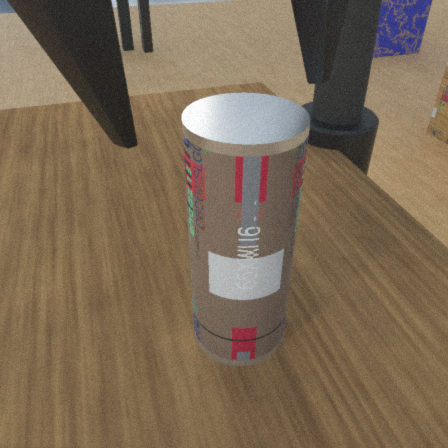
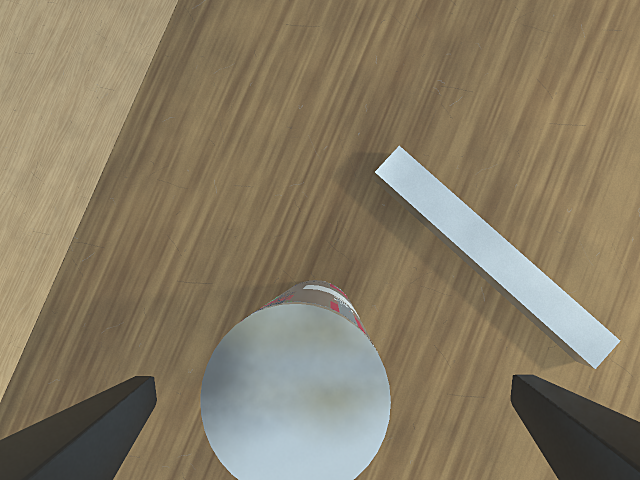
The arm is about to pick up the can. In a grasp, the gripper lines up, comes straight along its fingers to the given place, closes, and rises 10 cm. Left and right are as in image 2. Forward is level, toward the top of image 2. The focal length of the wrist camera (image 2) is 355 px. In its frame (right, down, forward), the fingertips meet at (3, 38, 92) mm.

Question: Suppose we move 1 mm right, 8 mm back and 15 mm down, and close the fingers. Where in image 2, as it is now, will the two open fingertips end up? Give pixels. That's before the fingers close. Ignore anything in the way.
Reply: (180, 398) and (488, 397)

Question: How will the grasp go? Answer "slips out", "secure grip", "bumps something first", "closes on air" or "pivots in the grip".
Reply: secure grip
